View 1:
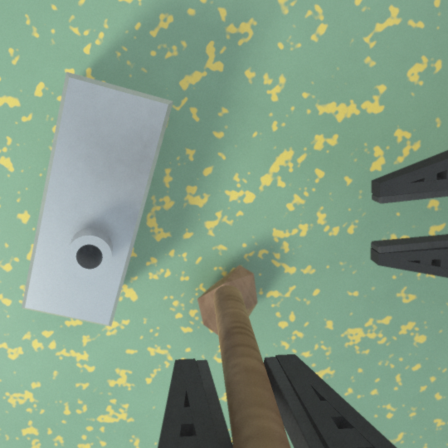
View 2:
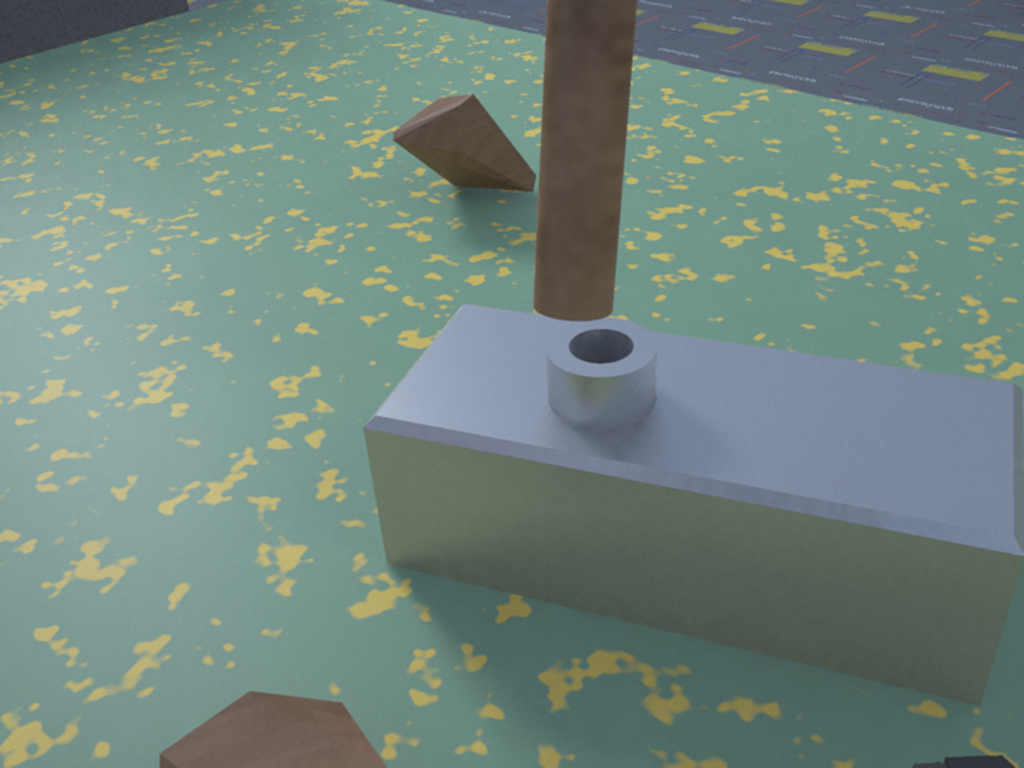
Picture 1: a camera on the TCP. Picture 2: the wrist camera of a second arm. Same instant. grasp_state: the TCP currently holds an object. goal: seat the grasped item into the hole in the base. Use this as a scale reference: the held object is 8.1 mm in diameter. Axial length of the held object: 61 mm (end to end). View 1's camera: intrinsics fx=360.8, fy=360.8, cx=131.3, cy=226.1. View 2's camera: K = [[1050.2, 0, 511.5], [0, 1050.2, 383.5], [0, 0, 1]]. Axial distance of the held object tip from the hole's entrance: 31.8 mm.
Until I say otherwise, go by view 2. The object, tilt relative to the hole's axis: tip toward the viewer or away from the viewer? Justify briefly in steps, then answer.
If it were straight, the object would be seen about 59° from end-on
It's seen about 70° from end-on
Its back end leans 70 - 59 = 11° away from the viewer, so its tip points toward the viewer
Final answer: Toward
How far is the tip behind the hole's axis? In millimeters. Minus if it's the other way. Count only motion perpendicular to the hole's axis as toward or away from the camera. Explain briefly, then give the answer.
View 2: tip at [573, 307], hole at [601, 345]
View 1: tip at [227, 298], hole at [89, 256]
Let g be the gap along the axis, d the offset away from view 2's camera, and s the offset to the right in view 2
s ≈ -3.3 mm
In view 2 it looks 3.9 mm out along the axis: 0.84 g + 0.54 d + 0.01 s = 3.9
In view 1 it looks 41.4 mm across the axis (right is positive): -0.95 d - 0.3 s = 41.4
Solving: g = 32.0 mm, d = -42.5 mm
Final answer: -42.5
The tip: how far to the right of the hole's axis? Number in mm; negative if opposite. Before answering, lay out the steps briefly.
Tip at [573, 307], hole at [601, 345]
Gap along the axis ≈ 31.8 mm
Pushed straight in, it lands at [580, 539]
Its miss has a component of 24.6 px to the left
Scale that way ≈ 7.46 px/mm
Offset = 24.6 / 7.46 = 3.3 mm
Final answer: -3.3
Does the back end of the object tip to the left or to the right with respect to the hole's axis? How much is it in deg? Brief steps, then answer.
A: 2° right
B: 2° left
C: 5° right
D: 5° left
Tip at [573, 307]
20 mm back along its center line: [585, 105]
If it were straight, that would be at [567, 115]
The difference has a component of 18.4 px to the right
At about 10.94 px/mm, that's 18.4 / 10.94 = 1.7 mm
Its back end leans asin(1.7 / 20) = 5° that way, so its tip points to the left
Final answer: C
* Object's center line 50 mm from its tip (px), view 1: [257, 431]
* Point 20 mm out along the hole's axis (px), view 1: [84, 280]
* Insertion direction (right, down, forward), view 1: [-0.03, -0.29, 0.96]
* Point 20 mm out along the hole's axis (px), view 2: [599, 225]
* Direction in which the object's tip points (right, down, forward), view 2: [-0.04, 0.91, 0.41]
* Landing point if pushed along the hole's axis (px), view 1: [203, 257]
